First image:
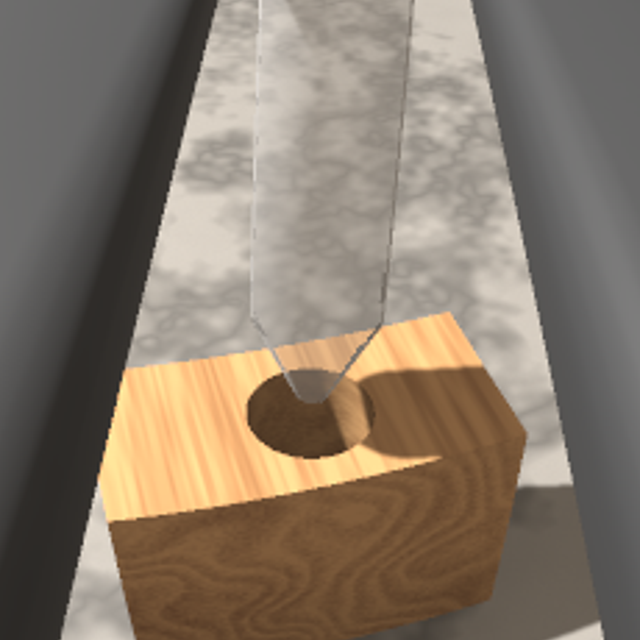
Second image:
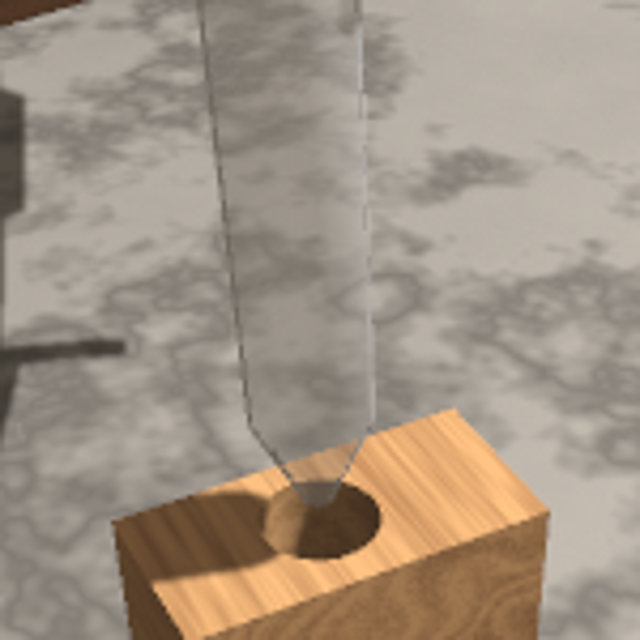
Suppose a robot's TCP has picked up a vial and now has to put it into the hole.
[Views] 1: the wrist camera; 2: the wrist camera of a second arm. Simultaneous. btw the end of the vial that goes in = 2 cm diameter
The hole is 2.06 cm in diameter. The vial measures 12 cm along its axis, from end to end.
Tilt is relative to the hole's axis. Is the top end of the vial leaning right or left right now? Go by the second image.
Left
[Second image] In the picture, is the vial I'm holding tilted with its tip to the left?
No
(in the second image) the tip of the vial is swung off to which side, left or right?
right
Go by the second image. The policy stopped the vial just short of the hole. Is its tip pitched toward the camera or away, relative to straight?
Its tip is pitched away from the camera.
